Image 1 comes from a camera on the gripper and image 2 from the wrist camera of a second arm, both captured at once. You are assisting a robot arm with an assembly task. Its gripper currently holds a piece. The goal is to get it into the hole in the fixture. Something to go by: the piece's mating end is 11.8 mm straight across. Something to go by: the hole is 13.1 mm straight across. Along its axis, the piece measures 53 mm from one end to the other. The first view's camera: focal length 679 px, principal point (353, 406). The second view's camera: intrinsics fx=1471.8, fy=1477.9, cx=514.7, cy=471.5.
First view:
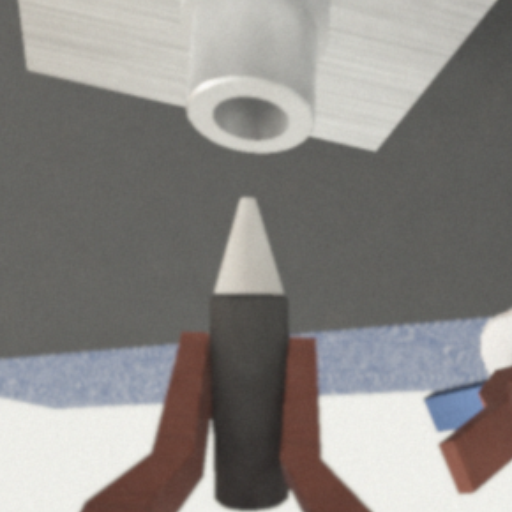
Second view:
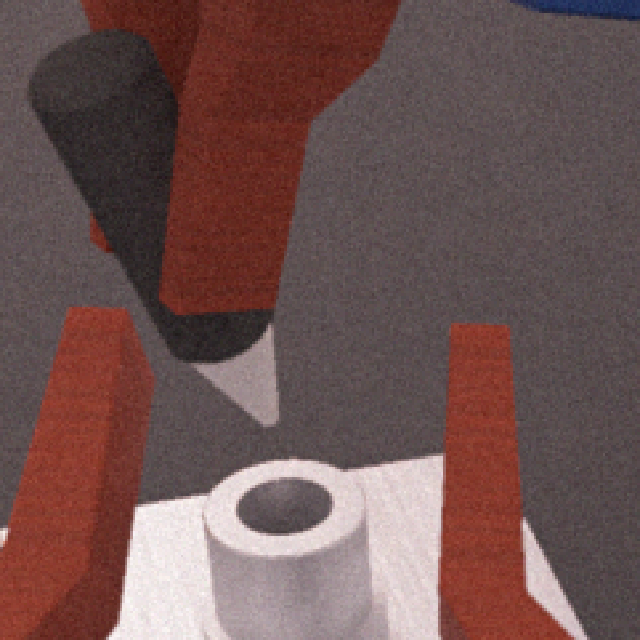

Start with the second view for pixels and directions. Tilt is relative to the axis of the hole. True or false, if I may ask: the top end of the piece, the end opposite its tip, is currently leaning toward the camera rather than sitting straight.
True
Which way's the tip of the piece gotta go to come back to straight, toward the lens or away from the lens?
Toward
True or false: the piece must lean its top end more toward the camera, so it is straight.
False
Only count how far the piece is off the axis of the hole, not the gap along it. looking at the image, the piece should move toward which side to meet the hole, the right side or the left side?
the right side
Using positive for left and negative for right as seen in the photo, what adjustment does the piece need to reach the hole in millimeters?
-1 mm
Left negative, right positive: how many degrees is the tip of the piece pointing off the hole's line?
16.1°
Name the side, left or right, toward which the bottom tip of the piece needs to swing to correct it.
left
